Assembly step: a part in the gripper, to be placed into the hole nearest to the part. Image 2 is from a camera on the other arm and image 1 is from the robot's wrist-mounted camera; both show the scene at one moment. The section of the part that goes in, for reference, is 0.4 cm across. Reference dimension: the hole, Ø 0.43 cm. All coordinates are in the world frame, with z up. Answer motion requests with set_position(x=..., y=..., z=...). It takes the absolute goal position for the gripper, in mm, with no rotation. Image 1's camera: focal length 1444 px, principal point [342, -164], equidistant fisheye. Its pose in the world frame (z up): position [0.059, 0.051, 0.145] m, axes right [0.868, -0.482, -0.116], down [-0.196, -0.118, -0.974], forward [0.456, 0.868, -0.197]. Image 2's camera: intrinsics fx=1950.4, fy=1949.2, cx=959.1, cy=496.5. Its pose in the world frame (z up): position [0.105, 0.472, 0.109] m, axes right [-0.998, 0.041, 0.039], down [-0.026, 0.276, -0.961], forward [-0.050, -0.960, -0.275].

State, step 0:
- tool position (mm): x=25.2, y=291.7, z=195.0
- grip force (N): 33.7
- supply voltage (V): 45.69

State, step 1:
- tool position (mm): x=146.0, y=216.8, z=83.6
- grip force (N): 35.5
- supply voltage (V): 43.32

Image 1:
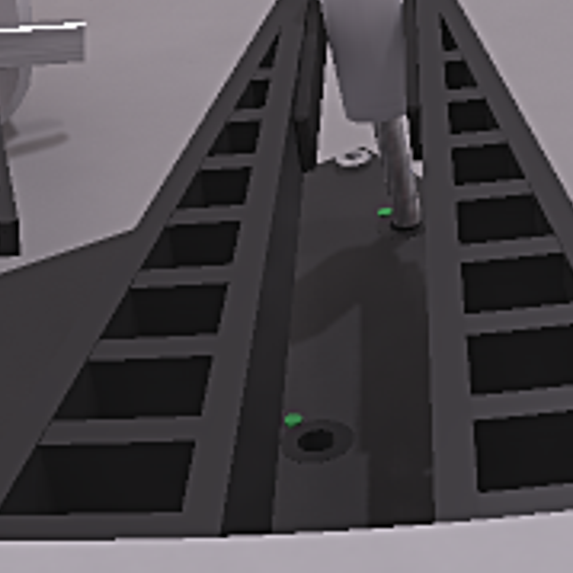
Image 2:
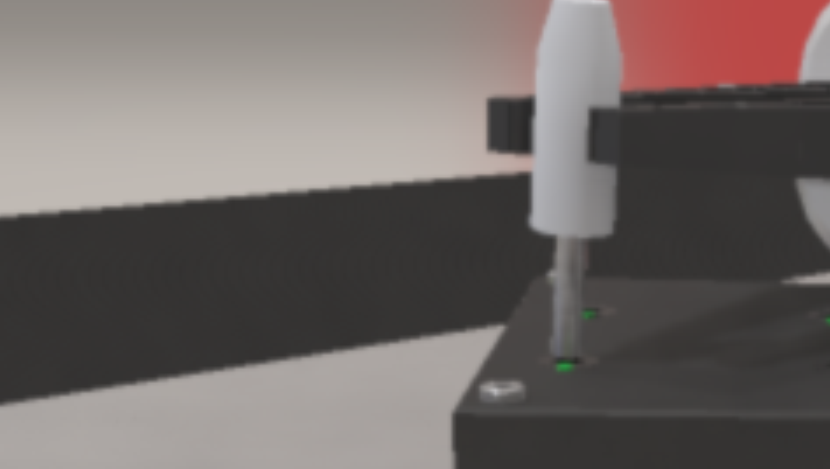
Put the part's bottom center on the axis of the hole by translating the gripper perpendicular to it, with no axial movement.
set_position(x=145.7, y=217.5, z=83.6)
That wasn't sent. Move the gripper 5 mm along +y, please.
set_position(x=146.0, y=221.8, z=83.6)
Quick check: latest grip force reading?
35.5 N
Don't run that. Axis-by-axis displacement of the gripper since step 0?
x=120.8, y=-74.9, z=-111.4
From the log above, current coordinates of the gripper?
x=146.0, y=216.8, z=83.6
